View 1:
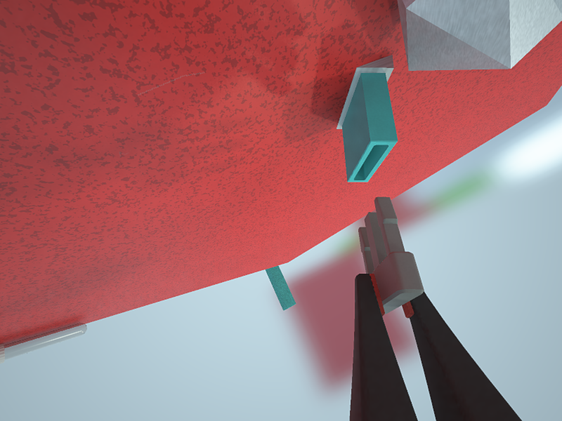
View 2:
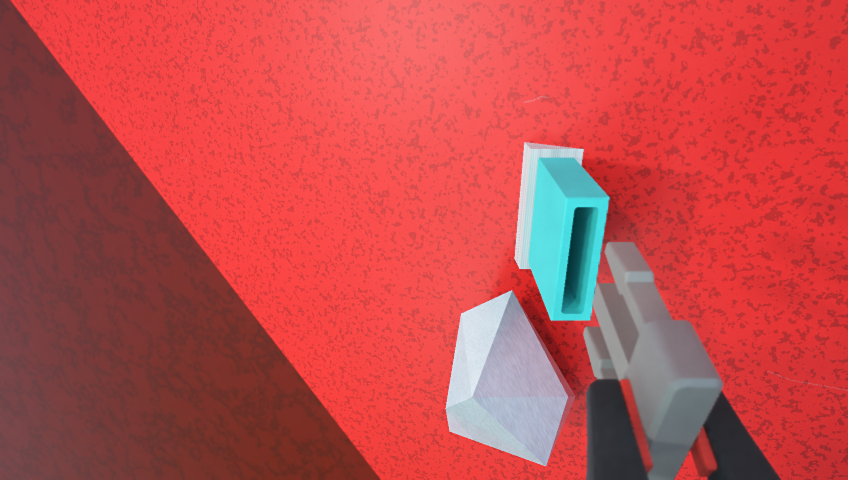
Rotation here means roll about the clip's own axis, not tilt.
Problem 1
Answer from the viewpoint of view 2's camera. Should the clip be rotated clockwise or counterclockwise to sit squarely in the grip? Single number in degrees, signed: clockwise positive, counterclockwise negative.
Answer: 0.0
